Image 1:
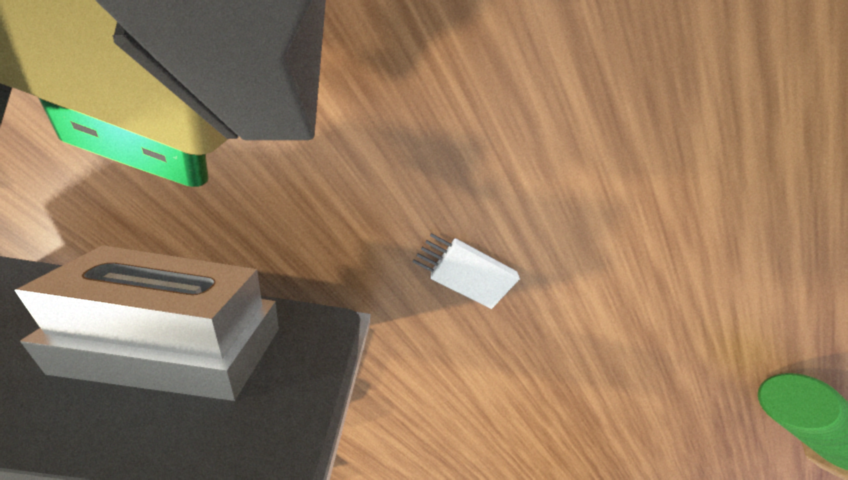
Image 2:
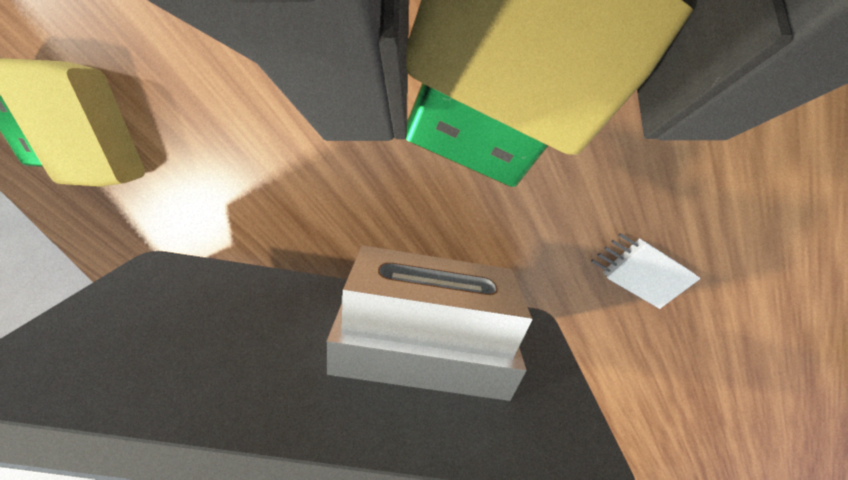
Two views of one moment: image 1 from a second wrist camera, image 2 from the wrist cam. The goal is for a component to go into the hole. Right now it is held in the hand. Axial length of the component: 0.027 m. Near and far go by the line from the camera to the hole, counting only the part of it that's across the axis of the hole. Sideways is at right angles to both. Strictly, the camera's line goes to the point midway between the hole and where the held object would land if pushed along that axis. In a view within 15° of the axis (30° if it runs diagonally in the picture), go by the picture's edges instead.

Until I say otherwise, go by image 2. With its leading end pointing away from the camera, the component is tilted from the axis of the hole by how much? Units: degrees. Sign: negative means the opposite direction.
13
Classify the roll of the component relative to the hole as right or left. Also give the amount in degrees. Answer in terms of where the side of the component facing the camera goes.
Right, 1 deg
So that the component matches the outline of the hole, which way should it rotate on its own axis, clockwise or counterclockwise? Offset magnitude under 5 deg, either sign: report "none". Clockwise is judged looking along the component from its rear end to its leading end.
none
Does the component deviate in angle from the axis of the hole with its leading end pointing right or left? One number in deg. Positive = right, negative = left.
-17
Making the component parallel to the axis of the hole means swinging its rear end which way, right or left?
Left
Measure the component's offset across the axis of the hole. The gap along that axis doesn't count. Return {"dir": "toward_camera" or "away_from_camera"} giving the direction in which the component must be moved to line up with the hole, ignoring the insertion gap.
{"dir": "toward_camera"}
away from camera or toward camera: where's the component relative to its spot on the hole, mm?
away from camera, 5 mm
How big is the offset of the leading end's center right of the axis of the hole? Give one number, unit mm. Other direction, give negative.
-1
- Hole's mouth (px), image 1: (151,278)
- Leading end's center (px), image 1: (138,159)
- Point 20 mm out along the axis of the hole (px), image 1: (111,172)
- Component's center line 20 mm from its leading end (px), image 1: (94,19)
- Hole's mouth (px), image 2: (438,278)
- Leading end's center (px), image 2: (461,159)
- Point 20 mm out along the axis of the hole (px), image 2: (463,172)
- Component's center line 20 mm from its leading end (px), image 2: (543,19)
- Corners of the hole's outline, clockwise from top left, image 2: (382,262), (492,279), (497,295), (378,277)
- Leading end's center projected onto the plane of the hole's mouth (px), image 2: (437,263)
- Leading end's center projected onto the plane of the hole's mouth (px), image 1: (171,263)
